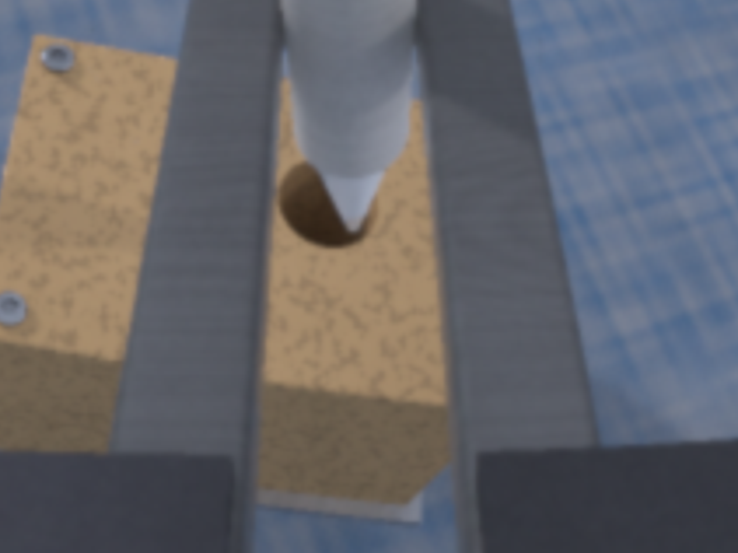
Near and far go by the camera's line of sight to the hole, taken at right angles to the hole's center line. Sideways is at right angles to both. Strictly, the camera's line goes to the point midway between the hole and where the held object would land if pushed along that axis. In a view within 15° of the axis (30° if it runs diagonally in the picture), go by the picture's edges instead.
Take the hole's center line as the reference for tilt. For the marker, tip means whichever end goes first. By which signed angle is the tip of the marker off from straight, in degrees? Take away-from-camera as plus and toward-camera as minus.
+10°
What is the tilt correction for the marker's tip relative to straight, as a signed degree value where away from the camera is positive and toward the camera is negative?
-10°
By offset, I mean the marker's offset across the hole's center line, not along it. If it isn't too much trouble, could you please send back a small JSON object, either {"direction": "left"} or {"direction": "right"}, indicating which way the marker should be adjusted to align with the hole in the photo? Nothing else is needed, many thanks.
{"direction": "left"}
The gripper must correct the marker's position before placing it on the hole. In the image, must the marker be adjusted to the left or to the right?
To the left
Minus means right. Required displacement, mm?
5.6 mm
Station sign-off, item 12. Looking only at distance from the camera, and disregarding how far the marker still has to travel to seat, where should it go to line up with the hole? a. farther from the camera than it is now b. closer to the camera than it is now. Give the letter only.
a
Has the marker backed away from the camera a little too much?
No
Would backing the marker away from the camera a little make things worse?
No
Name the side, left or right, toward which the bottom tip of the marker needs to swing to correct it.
left
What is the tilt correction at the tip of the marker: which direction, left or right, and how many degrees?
Left, 11°
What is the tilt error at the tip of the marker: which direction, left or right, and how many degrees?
Right, 11°
